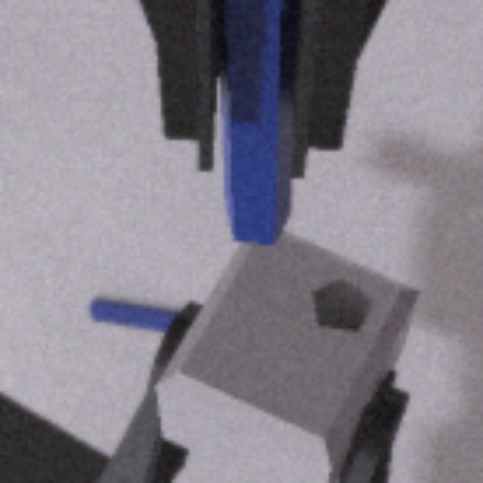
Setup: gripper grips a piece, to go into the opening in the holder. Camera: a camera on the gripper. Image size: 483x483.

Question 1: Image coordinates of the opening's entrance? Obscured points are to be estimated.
(341, 305)
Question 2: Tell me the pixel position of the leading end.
(257, 219)
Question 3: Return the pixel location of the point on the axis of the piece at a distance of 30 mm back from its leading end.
(257, 27)
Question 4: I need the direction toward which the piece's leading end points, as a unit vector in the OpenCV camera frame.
[-0.07, 0.36, 0.93]
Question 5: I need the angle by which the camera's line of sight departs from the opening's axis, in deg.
29.0°
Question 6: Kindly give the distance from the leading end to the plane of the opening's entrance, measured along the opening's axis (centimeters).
2.74 cm
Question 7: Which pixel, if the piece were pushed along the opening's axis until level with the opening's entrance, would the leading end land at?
(252, 335)
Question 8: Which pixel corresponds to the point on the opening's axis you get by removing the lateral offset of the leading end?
(362, 185)
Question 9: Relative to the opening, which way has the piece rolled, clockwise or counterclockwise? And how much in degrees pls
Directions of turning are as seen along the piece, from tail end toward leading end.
counterclockwise, 2.4°
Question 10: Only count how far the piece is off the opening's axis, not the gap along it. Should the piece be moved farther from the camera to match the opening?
Yes
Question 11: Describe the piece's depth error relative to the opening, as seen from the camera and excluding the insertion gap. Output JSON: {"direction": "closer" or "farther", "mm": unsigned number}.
{"direction": "closer", "mm": 5.9}
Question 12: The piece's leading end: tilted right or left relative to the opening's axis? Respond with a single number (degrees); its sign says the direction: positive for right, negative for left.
+1.1
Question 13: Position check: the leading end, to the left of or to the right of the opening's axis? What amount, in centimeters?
left, 1.10 cm
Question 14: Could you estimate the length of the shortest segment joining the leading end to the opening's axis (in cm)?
1.25 cm
